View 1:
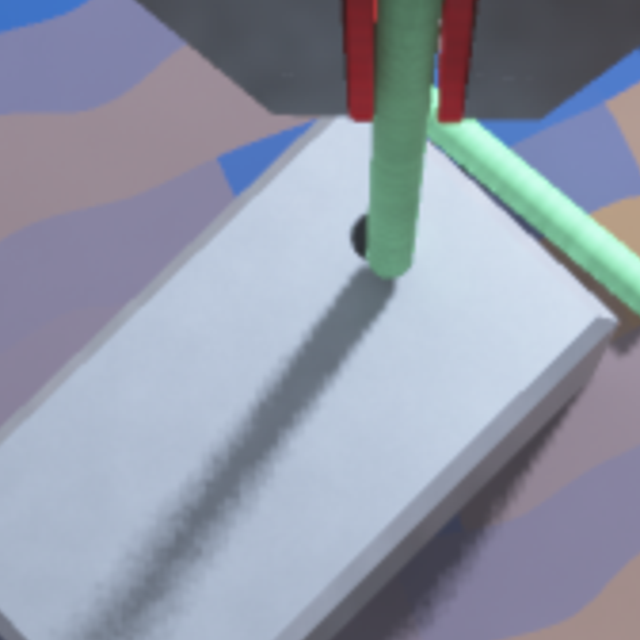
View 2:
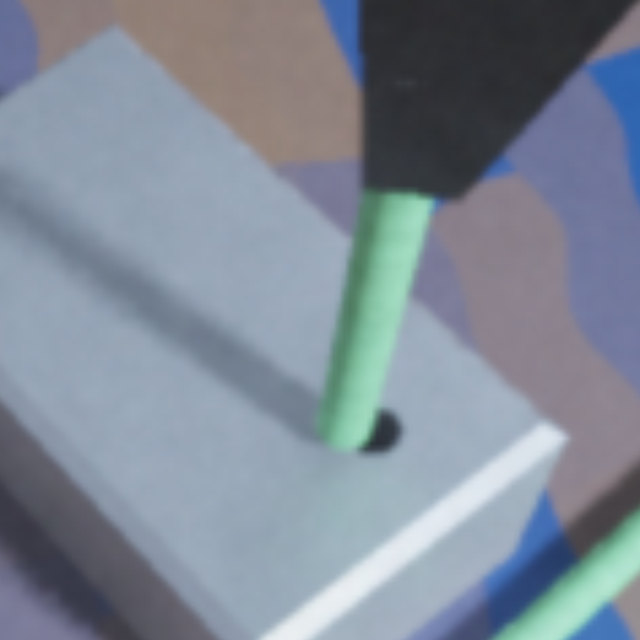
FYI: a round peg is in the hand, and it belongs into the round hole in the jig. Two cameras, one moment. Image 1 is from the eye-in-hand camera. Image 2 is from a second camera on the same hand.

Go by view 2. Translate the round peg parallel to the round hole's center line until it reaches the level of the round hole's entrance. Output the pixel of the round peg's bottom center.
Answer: (340, 439)

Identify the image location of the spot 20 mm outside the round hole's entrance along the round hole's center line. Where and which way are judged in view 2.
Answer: (398, 293)

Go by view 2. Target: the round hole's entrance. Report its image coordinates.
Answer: (371, 428)

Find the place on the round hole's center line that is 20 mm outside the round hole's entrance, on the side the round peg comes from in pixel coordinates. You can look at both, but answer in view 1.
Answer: (376, 173)

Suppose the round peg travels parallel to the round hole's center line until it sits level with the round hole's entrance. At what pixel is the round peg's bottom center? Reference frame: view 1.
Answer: (390, 262)

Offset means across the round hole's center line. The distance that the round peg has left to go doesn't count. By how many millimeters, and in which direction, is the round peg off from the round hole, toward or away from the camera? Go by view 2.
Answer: 1.6 mm toward the camera

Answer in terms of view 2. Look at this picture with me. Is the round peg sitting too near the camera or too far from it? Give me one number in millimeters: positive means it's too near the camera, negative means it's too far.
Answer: +1.6 mm

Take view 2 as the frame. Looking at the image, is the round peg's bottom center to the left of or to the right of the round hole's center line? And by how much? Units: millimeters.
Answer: 2.6 mm left

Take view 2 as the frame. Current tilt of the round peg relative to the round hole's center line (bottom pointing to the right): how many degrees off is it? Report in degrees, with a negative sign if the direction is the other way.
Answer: -2

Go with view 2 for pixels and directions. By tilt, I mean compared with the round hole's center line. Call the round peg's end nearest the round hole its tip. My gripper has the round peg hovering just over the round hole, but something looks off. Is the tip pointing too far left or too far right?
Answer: Too far left.

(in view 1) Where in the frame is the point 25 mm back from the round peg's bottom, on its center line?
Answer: (397, 166)

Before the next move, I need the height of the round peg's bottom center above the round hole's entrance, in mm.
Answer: 2.4

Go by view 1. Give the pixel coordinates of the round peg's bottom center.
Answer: (390, 255)

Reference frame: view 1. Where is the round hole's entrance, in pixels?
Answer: (376, 237)

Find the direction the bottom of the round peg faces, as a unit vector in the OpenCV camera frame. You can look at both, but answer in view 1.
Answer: [0.02, 0.20, 0.98]

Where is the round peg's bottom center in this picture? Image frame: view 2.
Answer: (343, 425)

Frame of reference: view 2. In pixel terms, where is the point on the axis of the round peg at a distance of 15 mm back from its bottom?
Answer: (365, 329)

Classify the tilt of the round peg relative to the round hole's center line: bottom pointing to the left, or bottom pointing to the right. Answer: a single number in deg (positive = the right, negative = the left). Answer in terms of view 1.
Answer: -1
